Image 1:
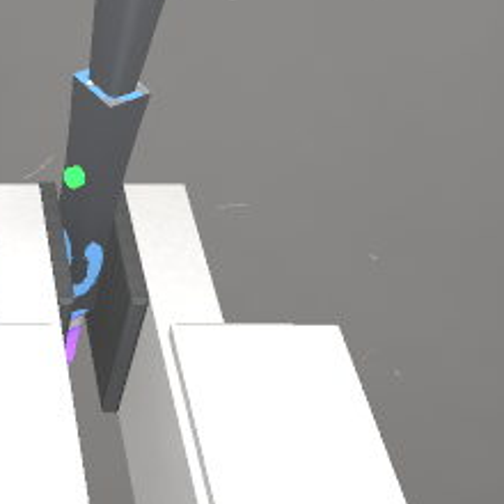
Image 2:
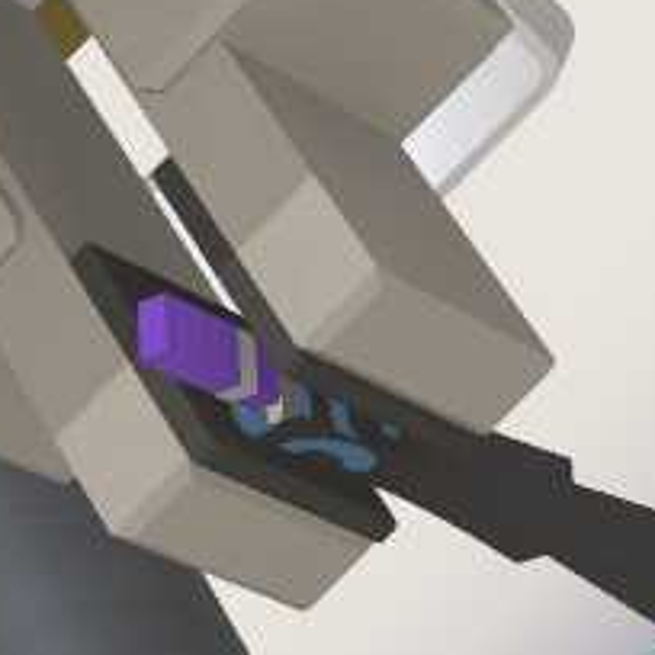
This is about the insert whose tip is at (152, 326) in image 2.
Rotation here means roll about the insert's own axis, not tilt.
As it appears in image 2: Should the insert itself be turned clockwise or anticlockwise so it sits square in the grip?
anticlockwise
